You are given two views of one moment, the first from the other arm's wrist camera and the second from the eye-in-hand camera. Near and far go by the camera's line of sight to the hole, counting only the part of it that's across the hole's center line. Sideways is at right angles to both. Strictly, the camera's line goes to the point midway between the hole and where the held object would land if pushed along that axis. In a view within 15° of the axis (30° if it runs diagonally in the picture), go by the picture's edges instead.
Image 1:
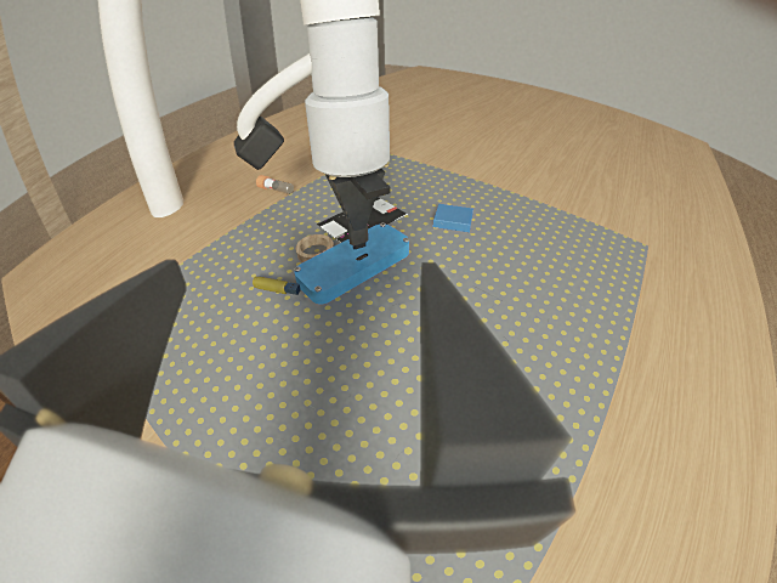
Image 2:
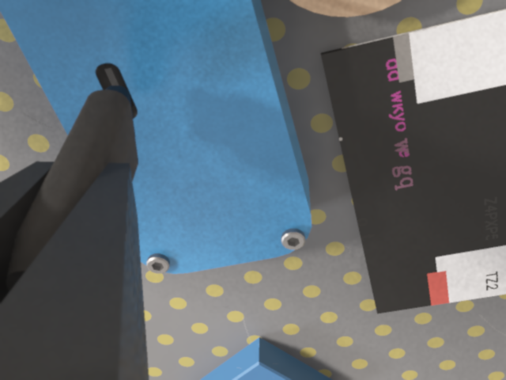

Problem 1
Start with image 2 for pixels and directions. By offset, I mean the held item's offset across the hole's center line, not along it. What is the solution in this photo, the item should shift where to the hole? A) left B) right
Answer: A

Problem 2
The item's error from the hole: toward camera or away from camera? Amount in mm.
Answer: Toward camera, 1.9 mm.

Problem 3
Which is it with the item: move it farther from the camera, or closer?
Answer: Move it farther from the camera, 1.9 mm.

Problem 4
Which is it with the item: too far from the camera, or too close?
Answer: Too close to the camera, 1.9 mm.

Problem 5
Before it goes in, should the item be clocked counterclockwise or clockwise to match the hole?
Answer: counterclockwise

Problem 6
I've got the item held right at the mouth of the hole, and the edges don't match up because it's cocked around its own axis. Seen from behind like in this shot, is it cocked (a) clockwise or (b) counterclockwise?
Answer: a

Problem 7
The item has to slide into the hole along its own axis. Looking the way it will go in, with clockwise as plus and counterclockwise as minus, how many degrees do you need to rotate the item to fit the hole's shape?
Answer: -15°
